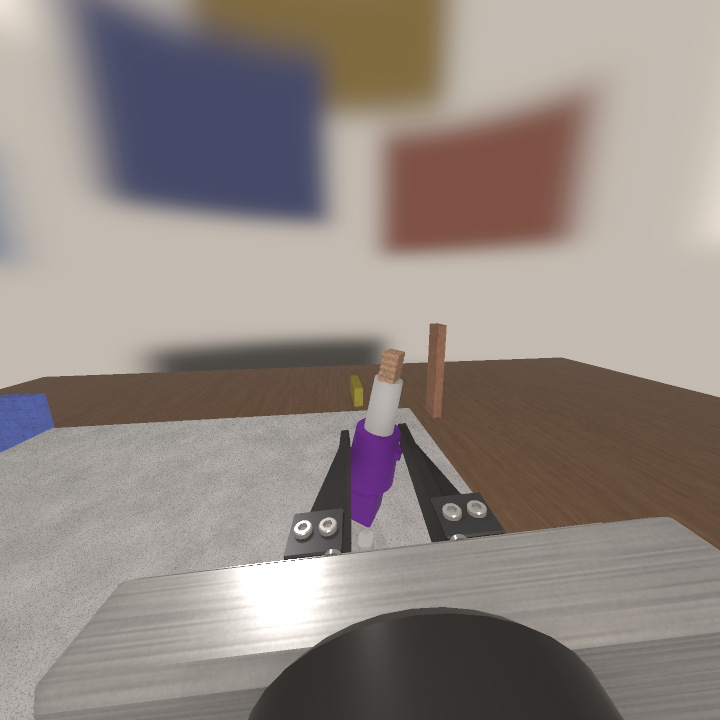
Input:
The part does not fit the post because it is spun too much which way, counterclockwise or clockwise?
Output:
clockwise
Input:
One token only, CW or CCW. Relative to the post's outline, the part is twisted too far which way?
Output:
CW
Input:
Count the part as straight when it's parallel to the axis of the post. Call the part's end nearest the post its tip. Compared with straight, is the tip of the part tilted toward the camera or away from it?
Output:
The tip is tilted 3° away from the camera.
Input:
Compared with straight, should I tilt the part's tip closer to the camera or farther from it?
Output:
Closer to the camera.
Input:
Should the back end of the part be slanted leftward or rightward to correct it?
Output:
It should be slanted leftward.
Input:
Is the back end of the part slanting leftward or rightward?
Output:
It slants rightward.
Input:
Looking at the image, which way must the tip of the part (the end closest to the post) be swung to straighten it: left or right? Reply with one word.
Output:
right
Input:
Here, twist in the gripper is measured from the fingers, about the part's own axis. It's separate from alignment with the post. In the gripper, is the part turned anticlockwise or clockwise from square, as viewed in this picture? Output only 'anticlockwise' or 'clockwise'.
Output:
clockwise
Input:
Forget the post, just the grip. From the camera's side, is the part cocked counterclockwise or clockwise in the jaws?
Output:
clockwise
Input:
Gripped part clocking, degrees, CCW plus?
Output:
-25°
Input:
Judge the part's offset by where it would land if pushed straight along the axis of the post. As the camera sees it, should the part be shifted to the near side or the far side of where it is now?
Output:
the far side
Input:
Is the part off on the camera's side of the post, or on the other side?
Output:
the camera's side
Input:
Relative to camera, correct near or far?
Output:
Far
